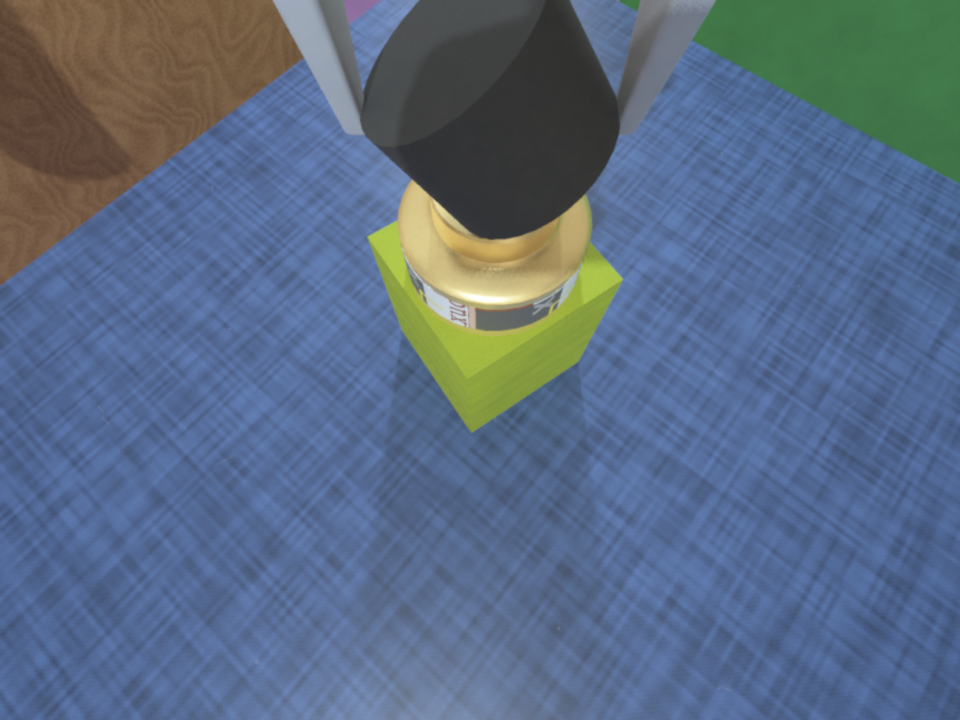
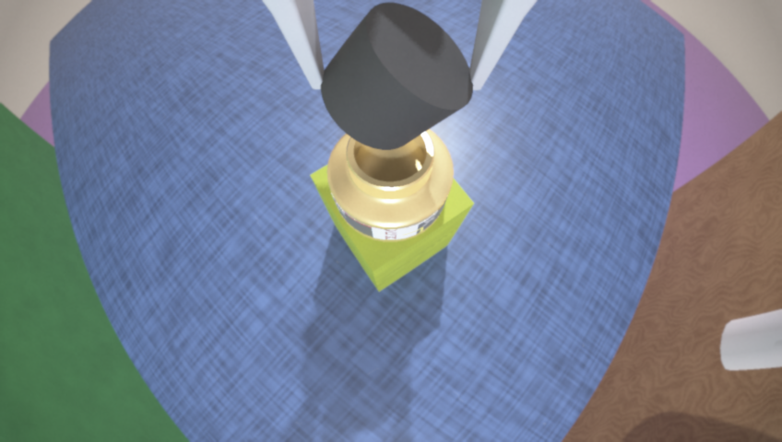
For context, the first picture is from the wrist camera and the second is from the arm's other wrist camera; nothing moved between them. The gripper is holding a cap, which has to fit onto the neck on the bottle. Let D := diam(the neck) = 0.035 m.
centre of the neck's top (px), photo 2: (390, 149)
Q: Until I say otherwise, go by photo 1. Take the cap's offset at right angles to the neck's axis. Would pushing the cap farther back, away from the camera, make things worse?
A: No
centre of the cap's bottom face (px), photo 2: (372, 99)
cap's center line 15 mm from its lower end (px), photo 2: (397, 76)
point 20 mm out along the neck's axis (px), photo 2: (390, 117)
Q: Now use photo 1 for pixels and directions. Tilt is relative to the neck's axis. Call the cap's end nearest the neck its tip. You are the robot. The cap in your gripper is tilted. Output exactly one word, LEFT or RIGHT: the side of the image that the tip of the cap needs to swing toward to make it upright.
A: LEFT
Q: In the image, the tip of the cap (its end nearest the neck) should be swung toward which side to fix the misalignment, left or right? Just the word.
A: left
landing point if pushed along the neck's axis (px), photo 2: (374, 131)
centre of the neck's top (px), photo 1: (496, 184)
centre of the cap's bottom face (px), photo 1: (528, 156)
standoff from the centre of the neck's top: 1.93 cm
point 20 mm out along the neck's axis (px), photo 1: (499, 121)
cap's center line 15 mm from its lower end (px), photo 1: (490, 105)
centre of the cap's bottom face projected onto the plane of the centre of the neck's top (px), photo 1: (521, 213)
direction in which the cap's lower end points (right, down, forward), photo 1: [0.57, 0.34, 0.75]
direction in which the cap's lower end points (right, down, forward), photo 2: [-0.57, 0.22, 0.79]
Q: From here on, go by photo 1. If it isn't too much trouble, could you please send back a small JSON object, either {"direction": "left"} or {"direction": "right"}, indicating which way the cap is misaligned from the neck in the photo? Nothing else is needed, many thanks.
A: {"direction": "right"}
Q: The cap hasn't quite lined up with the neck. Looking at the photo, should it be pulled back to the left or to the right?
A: It should be pulled back to the left.
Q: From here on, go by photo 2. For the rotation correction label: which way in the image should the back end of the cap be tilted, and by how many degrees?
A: Left, 34°
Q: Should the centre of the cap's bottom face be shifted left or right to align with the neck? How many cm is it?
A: 0.58 cm right
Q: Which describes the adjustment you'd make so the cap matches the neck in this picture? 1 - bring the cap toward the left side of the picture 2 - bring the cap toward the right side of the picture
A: 2
